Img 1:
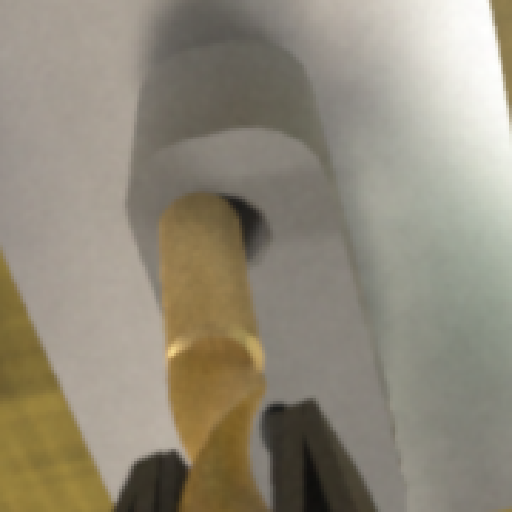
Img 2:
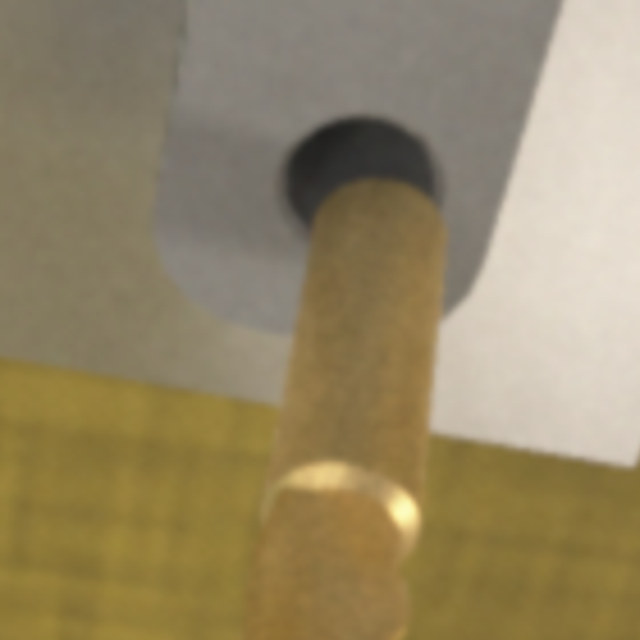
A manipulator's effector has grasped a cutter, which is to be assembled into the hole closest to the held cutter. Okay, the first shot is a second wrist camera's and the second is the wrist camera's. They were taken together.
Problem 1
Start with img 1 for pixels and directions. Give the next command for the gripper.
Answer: Tilt the cutter's tail end 3° left and 6° away from the camera, pivoting on its leading end. Move the cutter 3.5 mm right and 2.5 mm away from the camera. Then guide it straight in.
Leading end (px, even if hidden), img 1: (198, 225)
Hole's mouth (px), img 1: (221, 236)
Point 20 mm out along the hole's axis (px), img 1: (222, 312)
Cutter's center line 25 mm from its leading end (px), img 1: (208, 307)
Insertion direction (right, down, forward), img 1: [-0.01, -0.52, 0.85]
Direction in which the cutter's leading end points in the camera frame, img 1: [-0.07, -0.43, 0.90]
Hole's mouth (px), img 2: (360, 187)
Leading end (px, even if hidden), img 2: (381, 227)
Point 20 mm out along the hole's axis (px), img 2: (362, 311)
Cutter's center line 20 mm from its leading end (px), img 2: (362, 364)
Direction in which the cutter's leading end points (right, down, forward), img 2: [0.14, -0.61, 0.78]
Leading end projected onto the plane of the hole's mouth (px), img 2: (381, 223)
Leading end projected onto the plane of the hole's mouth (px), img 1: (198, 222)
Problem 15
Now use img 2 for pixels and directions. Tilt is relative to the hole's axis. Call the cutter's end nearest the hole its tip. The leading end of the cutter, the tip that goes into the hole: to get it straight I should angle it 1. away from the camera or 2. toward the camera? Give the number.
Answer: 1
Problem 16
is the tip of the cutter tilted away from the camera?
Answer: no
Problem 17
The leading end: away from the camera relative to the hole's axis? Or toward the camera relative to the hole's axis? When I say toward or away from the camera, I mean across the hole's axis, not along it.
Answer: Away
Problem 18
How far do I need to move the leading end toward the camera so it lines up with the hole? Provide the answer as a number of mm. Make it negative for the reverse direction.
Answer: 3.9
